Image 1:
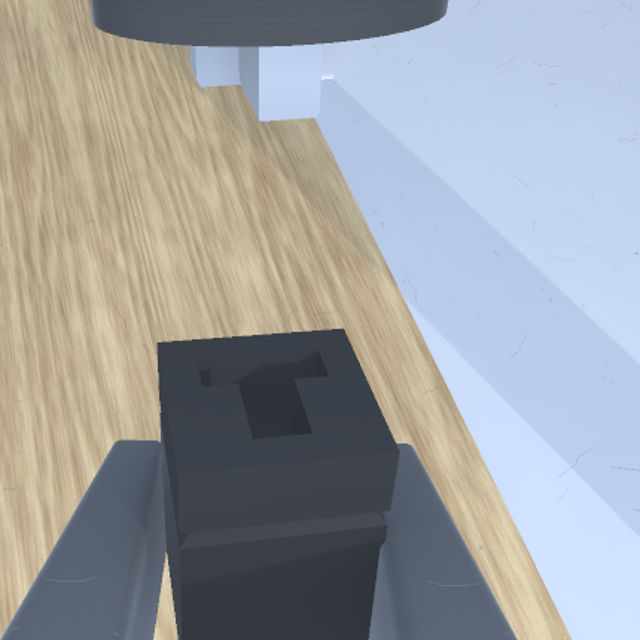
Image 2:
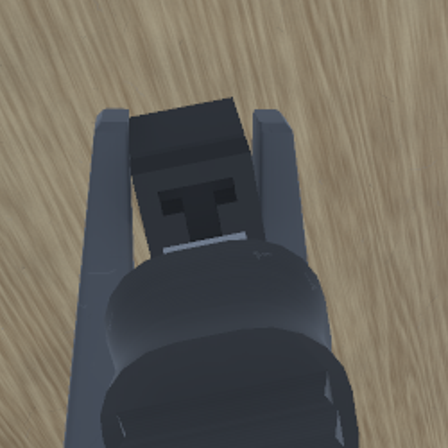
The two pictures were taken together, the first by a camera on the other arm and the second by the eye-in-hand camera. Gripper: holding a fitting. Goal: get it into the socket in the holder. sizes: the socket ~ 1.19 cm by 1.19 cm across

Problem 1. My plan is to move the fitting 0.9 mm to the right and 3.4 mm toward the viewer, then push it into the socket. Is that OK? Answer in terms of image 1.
Yes. It's already straight, so go ahead.
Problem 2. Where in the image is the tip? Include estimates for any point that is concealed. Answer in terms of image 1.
[273, 92]
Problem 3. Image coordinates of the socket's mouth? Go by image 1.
[269, 393]
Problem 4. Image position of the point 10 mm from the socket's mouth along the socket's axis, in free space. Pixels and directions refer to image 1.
[274, 299]
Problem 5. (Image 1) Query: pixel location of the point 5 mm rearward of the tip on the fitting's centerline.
[274, 25]
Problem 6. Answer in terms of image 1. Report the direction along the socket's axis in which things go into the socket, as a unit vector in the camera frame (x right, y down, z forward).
[-0.04, 0.81, 0.58]
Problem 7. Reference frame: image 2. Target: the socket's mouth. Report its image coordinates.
[202, 219]
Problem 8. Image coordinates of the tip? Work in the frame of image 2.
[212, 274]
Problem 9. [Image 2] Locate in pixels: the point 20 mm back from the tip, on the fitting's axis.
[222, 351]
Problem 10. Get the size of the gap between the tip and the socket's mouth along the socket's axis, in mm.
26.4 mm
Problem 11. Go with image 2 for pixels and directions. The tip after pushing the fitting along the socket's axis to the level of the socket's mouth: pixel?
[197, 198]
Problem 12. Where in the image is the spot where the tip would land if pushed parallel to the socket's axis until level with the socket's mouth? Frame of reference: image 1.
[261, 370]
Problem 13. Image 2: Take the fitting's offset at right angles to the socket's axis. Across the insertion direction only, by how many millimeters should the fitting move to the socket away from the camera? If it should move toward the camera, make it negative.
+3.6 mm
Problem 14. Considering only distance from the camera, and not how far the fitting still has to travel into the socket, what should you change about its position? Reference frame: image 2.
Move it farther from the camera
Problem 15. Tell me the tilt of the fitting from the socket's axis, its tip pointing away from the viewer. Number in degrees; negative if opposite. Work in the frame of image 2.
-1
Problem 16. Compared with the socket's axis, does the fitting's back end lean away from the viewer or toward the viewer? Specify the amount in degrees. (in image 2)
Away, 1°
